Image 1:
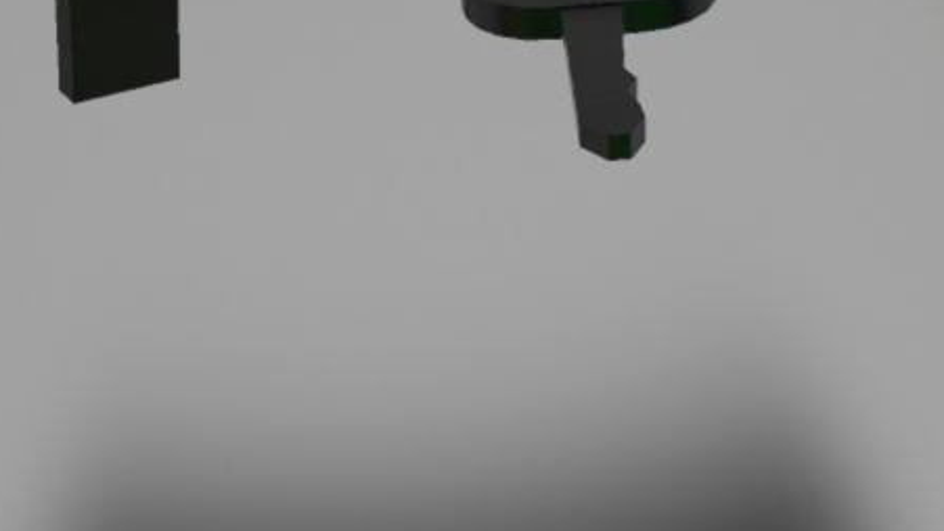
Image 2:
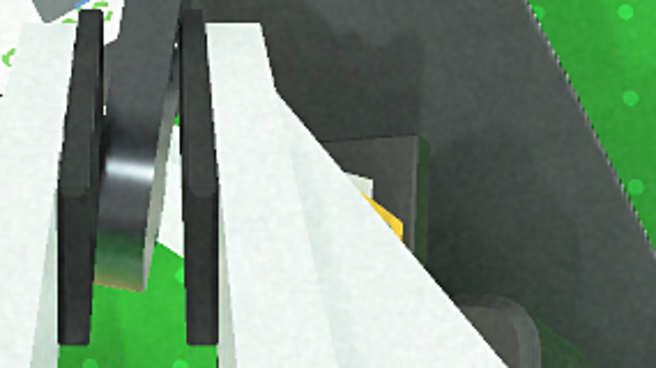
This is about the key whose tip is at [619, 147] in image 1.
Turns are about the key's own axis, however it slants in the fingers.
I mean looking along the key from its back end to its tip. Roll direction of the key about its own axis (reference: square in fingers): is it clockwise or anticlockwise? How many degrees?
9.0 deg clockwise

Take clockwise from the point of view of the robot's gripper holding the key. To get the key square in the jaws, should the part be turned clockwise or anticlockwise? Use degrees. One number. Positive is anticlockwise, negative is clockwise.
9.0

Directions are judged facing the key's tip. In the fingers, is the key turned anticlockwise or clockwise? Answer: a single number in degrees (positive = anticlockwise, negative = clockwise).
9.0

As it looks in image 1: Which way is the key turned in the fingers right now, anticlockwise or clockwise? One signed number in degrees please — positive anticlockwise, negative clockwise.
9.0

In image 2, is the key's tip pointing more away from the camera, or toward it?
Away
